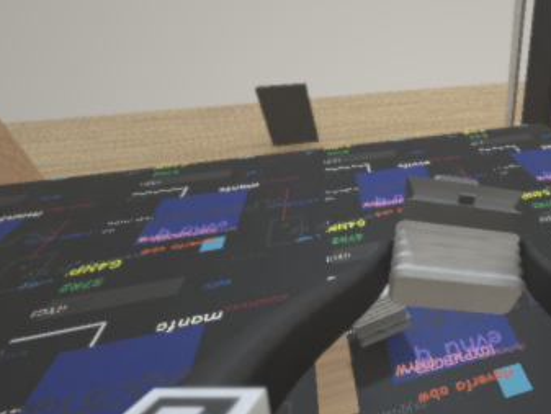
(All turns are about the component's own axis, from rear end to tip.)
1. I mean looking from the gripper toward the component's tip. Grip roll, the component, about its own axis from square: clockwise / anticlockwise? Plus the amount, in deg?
11° clockwise
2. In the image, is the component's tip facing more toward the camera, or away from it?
away
